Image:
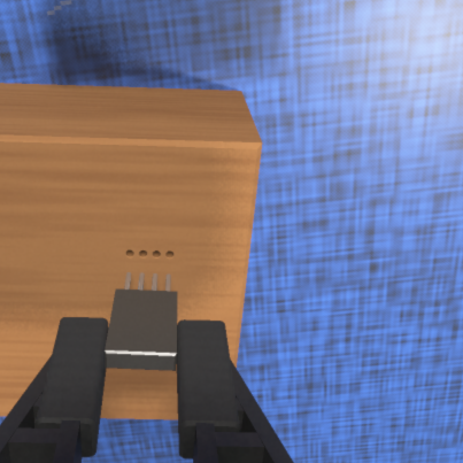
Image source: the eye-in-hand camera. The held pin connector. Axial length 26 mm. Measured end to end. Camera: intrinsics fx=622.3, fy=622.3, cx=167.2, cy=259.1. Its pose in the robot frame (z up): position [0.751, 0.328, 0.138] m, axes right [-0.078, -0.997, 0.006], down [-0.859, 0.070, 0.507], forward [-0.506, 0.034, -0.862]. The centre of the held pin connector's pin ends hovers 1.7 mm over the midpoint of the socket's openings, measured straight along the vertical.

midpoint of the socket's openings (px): (149, 254)
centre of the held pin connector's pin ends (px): (148, 275)
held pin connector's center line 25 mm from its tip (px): (140, 358)
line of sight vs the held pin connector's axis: 32 degrees
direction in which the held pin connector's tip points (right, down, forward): [0.02, -0.50, 0.86]
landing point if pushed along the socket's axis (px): (148, 270)

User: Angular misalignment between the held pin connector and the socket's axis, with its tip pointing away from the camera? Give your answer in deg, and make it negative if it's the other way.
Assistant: 0

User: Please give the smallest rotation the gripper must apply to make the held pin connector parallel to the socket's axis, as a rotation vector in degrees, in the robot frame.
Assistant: [2, 0, 0]

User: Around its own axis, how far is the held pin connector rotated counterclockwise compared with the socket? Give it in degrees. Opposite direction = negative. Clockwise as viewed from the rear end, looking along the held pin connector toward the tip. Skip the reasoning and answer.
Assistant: 0

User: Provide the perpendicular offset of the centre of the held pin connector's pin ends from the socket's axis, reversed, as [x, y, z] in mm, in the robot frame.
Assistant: [3.6, -0.5, 0.0]

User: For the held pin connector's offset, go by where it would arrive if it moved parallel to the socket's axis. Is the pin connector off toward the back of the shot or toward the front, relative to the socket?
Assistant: Toward the back

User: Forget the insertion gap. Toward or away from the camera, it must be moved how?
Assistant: Toward the camera

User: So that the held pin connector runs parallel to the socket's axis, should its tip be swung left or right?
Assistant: left

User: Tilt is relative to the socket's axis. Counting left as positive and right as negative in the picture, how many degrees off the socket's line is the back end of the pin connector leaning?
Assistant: 2°
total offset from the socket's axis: 3.6 mm
